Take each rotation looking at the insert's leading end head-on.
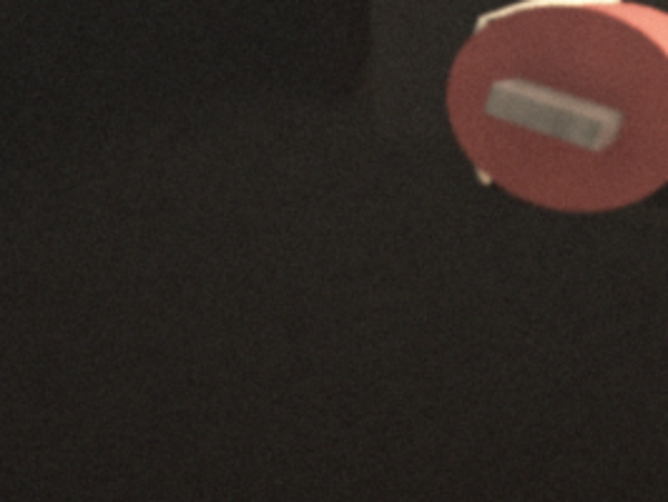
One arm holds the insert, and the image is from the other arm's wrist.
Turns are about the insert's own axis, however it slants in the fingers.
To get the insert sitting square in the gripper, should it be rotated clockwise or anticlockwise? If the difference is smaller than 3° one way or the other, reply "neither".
anticlockwise
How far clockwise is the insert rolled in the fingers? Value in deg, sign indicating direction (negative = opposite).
+21
